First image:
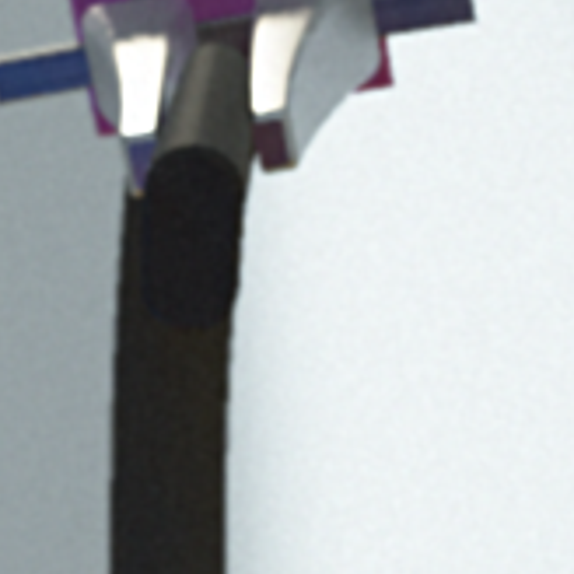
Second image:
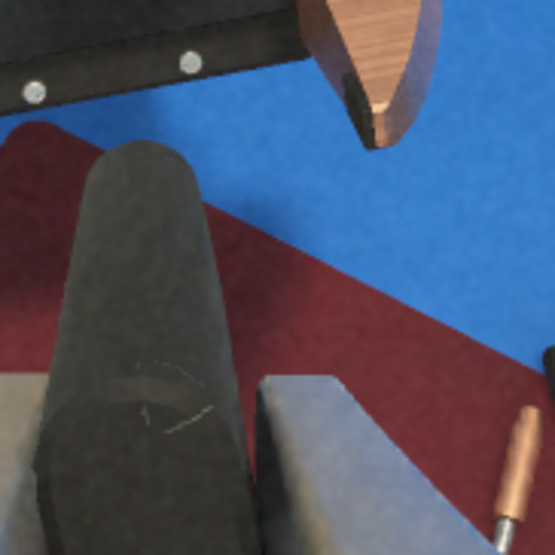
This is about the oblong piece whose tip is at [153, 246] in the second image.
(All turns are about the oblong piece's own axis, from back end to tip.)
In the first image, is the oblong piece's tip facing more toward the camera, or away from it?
Toward
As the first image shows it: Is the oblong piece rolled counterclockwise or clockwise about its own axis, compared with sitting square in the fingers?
Clockwise
